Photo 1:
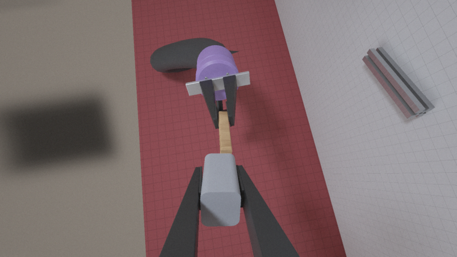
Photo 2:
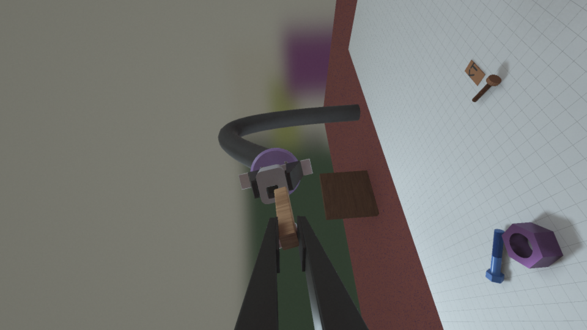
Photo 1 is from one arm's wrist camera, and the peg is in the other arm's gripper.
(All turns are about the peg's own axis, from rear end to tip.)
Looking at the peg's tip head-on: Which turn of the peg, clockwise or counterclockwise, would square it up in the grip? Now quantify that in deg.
15 degrees counterclockwise

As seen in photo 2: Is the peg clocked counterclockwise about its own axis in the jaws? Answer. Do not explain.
Yes
